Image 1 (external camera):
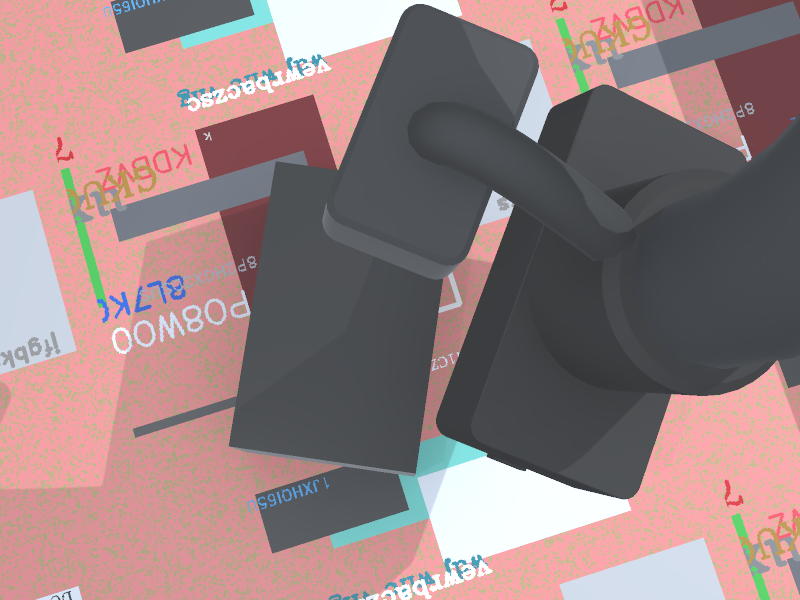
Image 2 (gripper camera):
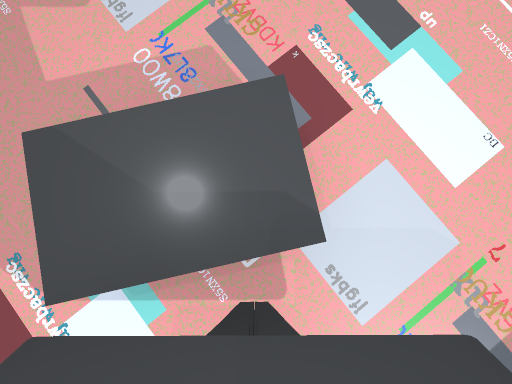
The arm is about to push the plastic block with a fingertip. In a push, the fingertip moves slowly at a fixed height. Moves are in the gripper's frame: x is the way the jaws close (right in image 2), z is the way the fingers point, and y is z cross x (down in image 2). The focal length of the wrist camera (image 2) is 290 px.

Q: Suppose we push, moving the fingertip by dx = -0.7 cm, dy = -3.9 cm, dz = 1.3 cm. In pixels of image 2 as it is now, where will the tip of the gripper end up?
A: (238, 207)

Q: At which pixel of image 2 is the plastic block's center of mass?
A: (186, 193)

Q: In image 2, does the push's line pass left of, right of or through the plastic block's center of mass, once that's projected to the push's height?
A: Right of it

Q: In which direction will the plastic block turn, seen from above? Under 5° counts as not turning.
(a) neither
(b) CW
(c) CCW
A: c

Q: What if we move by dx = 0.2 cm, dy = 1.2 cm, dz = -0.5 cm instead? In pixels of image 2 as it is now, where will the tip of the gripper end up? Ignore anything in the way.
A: (258, 342)
